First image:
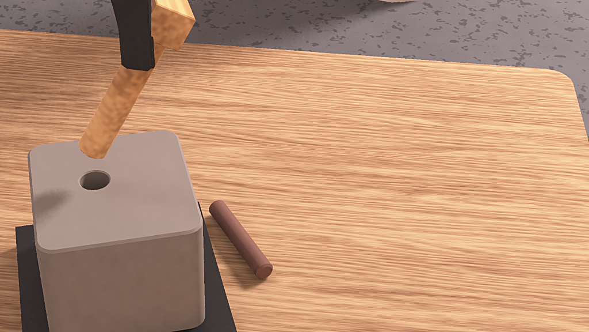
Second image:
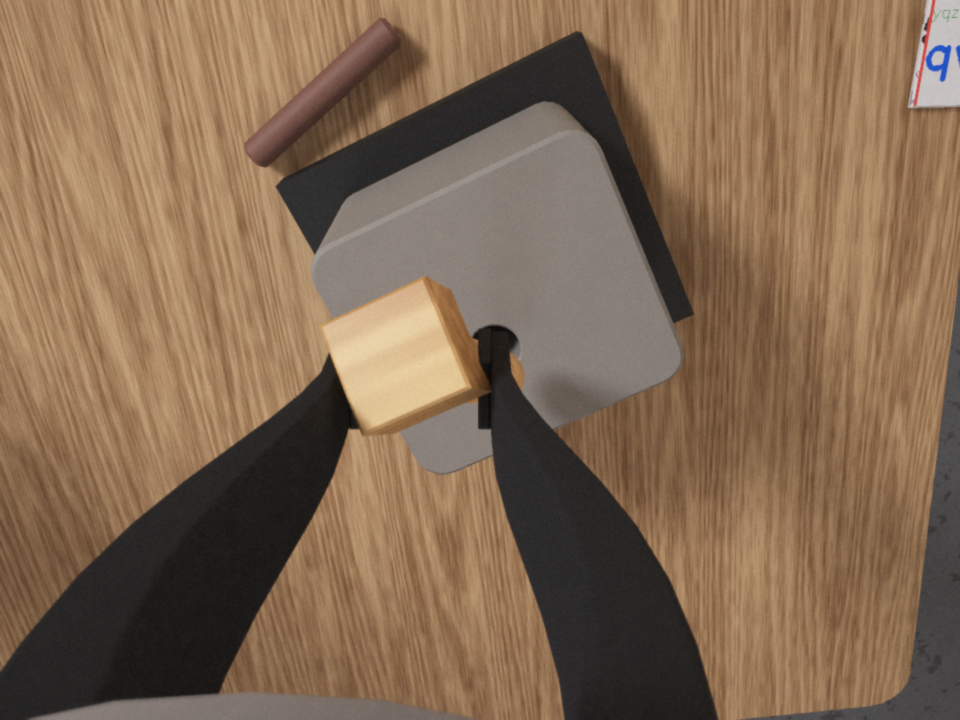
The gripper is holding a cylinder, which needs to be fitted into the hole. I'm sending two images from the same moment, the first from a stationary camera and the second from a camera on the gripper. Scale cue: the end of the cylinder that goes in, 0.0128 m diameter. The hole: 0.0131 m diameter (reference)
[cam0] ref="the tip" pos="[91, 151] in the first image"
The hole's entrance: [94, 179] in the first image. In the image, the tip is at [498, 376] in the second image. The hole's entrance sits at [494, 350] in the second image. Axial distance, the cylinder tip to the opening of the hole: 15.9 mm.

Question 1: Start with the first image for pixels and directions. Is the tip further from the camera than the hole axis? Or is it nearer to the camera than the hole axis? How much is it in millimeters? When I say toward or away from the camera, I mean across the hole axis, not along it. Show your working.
The first image: tip at [91, 151], hole at [94, 179]
The second image: tip at [498, 376], hole at [494, 350]
Let g be the gap along the axis, d the offset away from the first image's camera, and s the offset to the right in the first image
s ≈ -0.1 mm
In the first image it looks 12.5 mm out along the axis: 0.79 g + 0.62 d = 12.5
In the second image it looks 0.1 mm across the axis (right is positive): -0.96 d - 0.29 s = 0.1
Solving: g = 15.9 mm, d = -0.1 mm
Final answer: 0.1 mm nearer
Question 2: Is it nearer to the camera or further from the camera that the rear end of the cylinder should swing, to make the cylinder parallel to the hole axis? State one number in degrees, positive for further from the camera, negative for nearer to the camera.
-3
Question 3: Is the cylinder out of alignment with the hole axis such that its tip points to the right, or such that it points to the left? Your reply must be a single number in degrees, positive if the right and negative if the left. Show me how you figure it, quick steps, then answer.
Tip at [91, 151]
50 mm back along its center line: [142, 57]
If it were straight, that would be at [80, 51]
The difference has a component of 61.7 px to the right
At about 2.49 px/mm, that's 61.7 / 2.49 = 24.8 mm
Its rear end leans asin(24.8 / 50) = 30° that way, so its tip points to the left
Final answer: -30
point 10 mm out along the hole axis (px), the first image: [92, 162]
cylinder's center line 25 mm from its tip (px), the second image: [474, 372]
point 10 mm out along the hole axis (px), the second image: [496, 366]
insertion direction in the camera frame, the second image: [-0.03, -0.39, 0.92]
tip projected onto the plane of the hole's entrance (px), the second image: [495, 350]
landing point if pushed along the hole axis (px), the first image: [94, 180]
